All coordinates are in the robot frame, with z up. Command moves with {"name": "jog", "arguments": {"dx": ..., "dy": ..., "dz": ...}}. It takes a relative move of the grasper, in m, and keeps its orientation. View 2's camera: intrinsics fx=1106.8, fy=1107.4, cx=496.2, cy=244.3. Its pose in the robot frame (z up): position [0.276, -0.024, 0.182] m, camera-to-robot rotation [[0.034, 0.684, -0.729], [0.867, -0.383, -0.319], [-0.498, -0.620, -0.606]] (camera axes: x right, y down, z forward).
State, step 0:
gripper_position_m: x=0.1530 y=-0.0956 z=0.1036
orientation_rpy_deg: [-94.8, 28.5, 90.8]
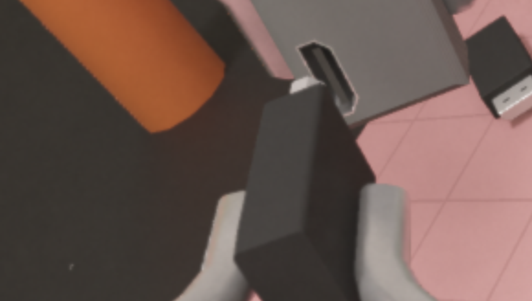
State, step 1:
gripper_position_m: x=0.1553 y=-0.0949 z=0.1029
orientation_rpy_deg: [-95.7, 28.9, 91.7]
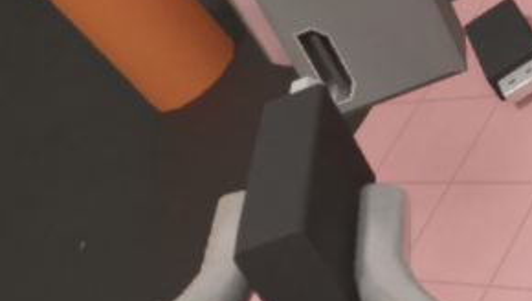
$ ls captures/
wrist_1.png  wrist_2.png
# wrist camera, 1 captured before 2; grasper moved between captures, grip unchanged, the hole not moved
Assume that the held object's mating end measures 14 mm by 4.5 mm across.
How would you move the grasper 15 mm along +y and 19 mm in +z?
{"name": "jog", "arguments": {"dx": 0.0000, "dy": 0.0150, "dz": 0.0190}}
